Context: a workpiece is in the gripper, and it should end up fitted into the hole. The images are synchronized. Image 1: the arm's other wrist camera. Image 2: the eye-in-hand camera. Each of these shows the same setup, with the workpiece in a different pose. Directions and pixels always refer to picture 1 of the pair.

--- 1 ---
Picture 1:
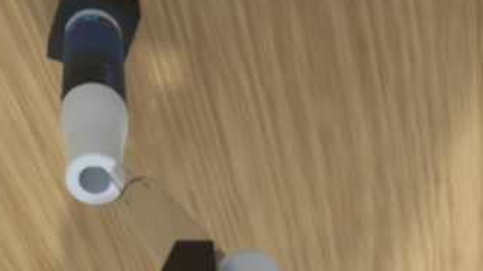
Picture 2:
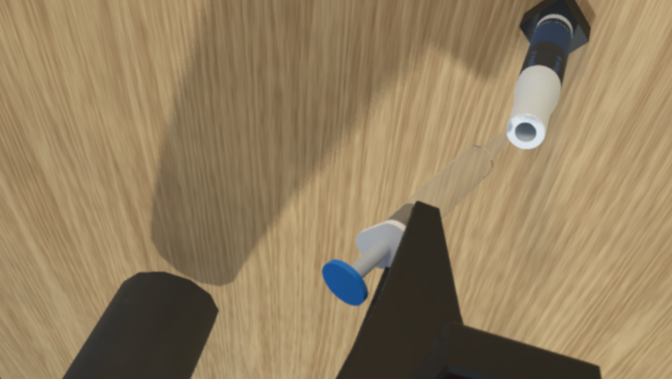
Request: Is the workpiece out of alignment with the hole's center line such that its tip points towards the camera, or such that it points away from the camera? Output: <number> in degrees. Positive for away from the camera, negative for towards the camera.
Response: 8.6
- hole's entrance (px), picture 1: [94, 180]
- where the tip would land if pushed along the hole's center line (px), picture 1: [119, 162]
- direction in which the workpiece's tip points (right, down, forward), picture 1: [-0.45, -0.51, 0.73]

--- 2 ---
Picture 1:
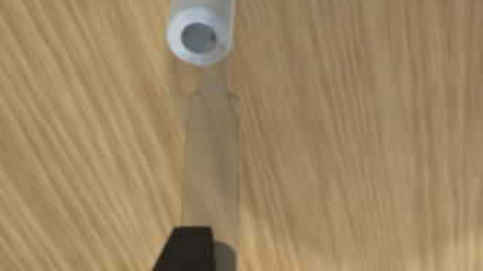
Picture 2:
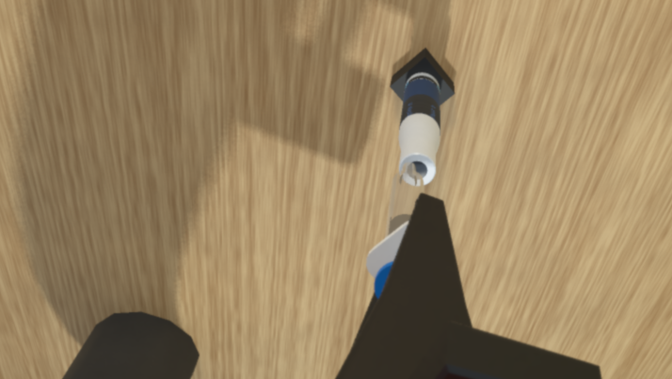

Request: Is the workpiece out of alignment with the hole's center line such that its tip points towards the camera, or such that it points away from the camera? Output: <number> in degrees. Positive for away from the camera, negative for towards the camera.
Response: -6.7
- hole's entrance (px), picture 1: [199, 38]
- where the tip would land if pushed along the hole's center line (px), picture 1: [215, 41]
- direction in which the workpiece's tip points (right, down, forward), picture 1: [-0.02, -0.89, 0.46]

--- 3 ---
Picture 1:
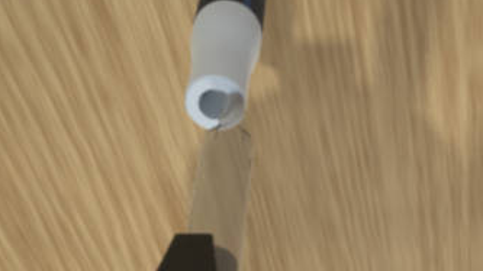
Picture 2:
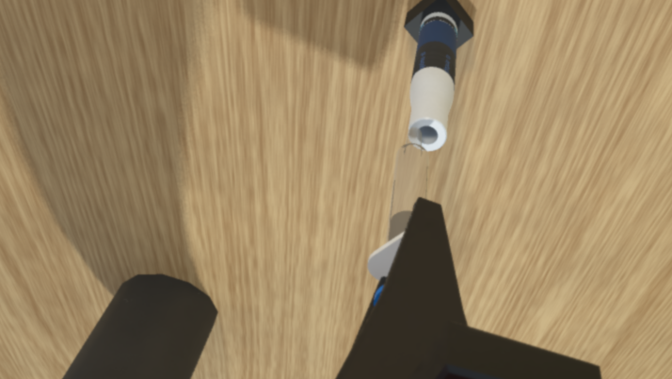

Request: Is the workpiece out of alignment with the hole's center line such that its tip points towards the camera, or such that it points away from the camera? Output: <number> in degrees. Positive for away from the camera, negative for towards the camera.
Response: -3.9
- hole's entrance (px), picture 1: [215, 104]
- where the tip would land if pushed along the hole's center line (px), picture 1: [234, 101]
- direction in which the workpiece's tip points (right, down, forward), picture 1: [0.04, -0.76, 0.65]

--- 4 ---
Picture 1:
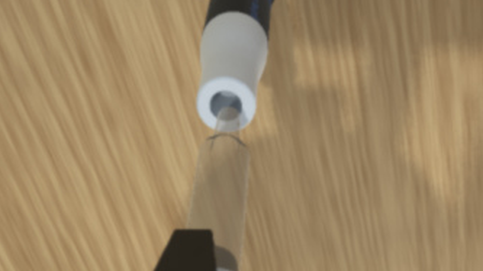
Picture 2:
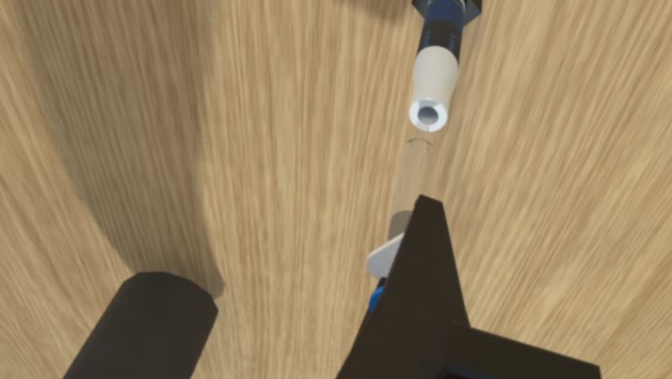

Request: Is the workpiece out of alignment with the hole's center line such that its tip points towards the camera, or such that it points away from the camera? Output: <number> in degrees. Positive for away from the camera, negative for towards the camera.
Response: -3.4
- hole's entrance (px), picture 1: [225, 106]
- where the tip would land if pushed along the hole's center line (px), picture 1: [230, 103]
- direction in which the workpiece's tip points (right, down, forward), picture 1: [0.02, -0.72, 0.70]

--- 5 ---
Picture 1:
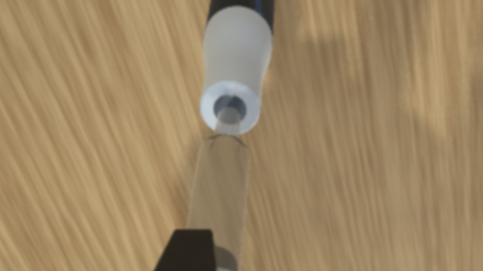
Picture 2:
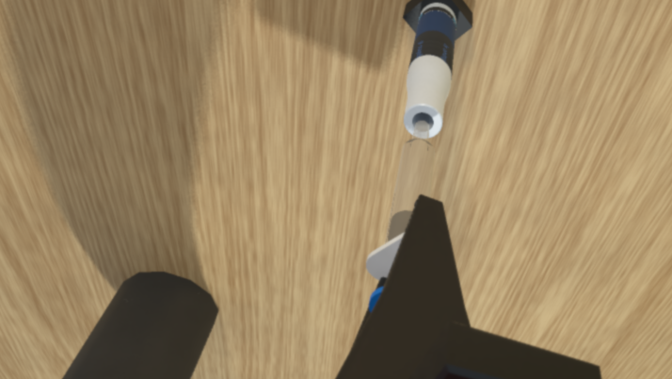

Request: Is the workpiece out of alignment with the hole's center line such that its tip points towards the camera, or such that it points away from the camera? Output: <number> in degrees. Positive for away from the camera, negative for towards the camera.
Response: 0.0
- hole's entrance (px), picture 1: [229, 109]
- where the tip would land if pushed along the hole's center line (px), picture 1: [229, 109]
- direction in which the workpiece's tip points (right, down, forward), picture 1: [0.02, -0.72, 0.70]
